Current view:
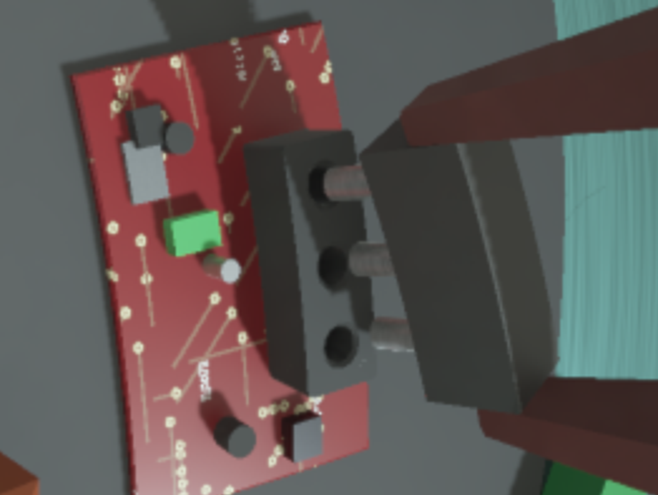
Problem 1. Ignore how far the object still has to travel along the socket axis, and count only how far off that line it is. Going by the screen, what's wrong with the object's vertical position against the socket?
It's high

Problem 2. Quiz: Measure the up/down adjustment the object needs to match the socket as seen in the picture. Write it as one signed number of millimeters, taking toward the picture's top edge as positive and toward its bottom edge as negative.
-1.7 mm

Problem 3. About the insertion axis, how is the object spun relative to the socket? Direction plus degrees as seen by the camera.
CCW 15°

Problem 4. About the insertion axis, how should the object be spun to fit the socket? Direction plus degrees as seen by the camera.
CW 15°

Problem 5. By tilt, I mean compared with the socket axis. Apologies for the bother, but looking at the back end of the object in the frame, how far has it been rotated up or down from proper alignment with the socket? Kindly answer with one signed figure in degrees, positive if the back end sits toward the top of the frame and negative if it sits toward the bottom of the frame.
+10°

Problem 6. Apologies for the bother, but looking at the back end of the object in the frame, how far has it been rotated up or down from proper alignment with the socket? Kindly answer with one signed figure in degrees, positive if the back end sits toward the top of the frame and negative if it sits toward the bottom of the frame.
+10°

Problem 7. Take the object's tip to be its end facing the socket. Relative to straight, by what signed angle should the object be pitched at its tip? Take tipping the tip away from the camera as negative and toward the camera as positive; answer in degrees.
-14°

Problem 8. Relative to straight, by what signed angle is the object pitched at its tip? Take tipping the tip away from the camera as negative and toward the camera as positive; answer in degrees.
+14°

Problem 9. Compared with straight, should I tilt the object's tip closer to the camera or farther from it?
Farther from the camera.

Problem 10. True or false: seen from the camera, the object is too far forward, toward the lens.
False
